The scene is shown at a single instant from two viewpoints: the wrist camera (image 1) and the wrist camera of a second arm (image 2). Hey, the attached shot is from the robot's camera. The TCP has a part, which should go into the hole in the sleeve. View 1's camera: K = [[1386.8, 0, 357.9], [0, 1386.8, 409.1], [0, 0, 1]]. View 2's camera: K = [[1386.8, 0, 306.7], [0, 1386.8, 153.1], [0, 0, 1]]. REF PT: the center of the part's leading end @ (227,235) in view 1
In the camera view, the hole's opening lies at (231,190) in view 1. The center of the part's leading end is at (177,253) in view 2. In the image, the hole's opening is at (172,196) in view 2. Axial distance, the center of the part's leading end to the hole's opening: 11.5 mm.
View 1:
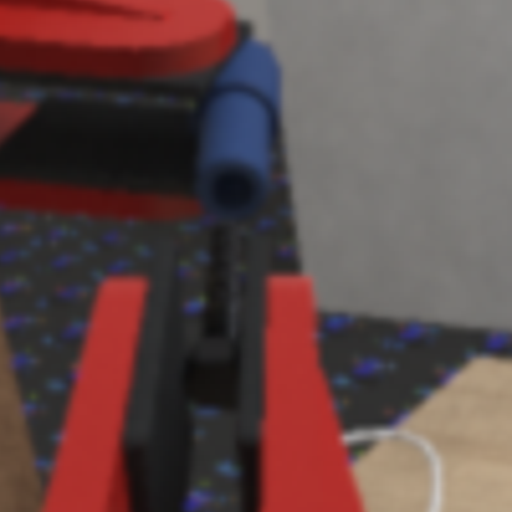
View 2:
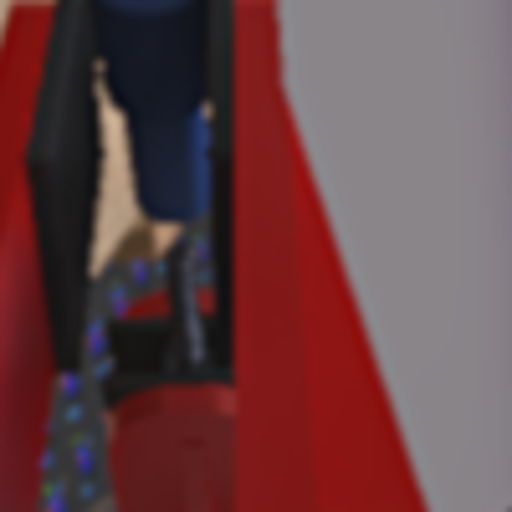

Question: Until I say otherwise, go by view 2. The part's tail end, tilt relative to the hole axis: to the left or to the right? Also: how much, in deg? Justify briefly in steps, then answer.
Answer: Tip at (177,253)
20 mm back along its center line: (186,338)
If it were straight, that would be at (186,338)
The difference has a component of 0.0 px to the left
At about 7.52 px/mm, that's 0.0 / 7.52 = 0.0 mm
Its tail end leans asin(0.0 / 20) = 0° that way
Final answer: 0 degrees

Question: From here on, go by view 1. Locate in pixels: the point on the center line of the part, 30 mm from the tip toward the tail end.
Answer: (216,382)

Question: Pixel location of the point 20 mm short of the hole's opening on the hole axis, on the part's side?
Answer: (225,272)

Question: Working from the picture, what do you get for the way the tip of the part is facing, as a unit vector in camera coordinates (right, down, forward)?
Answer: [-0.04, -0.58, 0.81]

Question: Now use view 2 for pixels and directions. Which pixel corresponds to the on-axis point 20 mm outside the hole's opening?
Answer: (181,291)

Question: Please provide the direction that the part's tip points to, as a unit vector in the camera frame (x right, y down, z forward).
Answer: [0.01, -0.62, -0.78]

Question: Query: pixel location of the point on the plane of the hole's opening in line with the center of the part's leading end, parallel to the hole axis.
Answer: (172,196)

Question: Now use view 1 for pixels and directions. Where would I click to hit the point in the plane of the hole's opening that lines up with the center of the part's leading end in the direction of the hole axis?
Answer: (231,190)
